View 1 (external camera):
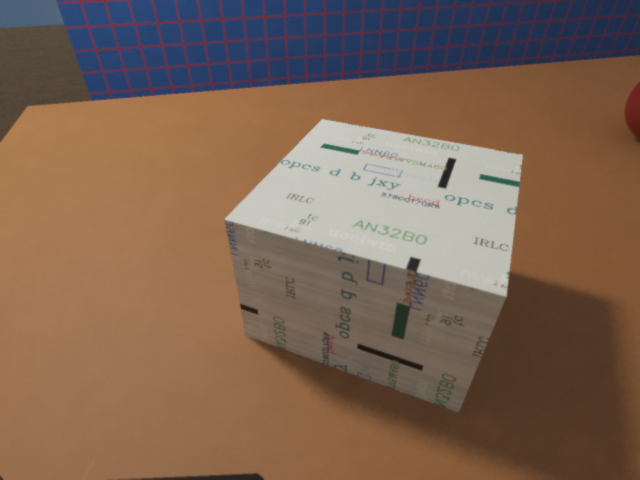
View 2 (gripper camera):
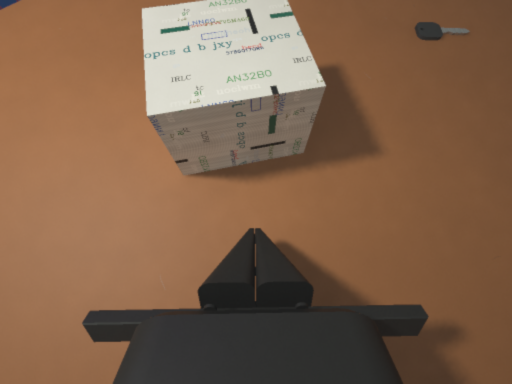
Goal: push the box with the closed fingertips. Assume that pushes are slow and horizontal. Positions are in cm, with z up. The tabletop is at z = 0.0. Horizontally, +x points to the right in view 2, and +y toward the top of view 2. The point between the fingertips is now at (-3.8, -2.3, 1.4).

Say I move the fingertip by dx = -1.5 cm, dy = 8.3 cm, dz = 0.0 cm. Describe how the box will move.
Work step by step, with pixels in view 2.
The push goes from (255, 238) to (234, 125).
In view 2, it goes mostly up.
The center of mass is at (230, 87). Projected to the push's height, it's at (232, 106).
The push's line passes through the center of mass.
Pushing up, through the center of mass, slides it with almost no turn.
Answer: It slides along with almost no turn.
